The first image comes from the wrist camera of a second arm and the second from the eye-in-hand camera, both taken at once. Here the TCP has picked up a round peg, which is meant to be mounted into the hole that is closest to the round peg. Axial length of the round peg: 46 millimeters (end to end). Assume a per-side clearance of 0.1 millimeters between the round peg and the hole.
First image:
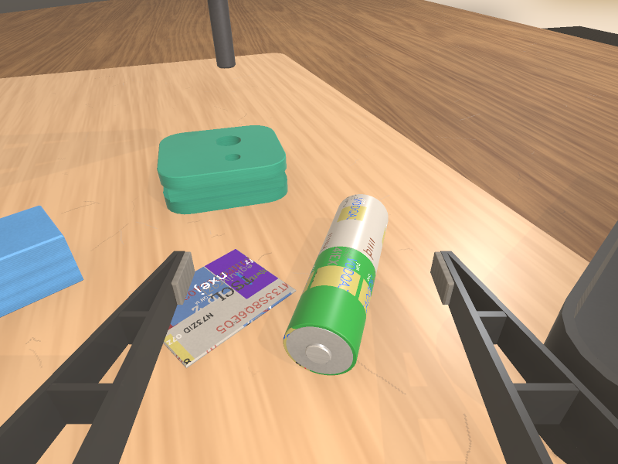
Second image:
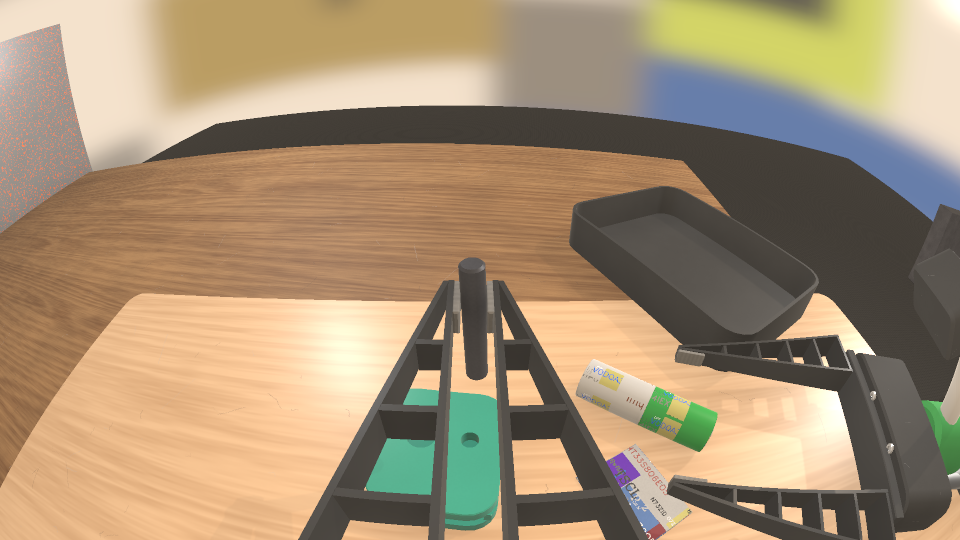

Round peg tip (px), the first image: (226, 66)
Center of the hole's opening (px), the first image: (232, 157)
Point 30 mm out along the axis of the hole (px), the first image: (223, 92)
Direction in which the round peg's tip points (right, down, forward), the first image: [0.02, 0.82, 0.57]
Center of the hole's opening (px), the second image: (469, 439)
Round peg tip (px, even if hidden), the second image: (477, 373)
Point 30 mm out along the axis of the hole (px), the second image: (468, 397)
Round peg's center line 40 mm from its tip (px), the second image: (472, 280)
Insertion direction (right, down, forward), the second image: [0.02, 0.83, 0.56]
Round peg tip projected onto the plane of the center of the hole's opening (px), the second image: (477, 435)
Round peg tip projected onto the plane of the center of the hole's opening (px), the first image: (238, 159)

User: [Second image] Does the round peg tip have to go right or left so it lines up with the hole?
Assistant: Left

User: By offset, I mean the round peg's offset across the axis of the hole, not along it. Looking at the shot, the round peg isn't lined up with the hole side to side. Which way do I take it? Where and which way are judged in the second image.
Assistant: Left

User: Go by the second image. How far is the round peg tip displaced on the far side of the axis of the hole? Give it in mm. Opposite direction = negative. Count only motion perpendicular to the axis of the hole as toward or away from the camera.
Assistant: 2.1

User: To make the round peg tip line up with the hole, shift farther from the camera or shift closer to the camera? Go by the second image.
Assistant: Closer

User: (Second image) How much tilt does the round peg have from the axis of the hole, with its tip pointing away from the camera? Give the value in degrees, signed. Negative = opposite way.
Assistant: 0

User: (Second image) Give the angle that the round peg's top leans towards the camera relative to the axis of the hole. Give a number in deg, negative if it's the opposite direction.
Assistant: 0

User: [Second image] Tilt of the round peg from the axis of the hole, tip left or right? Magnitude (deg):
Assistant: Right, 1°
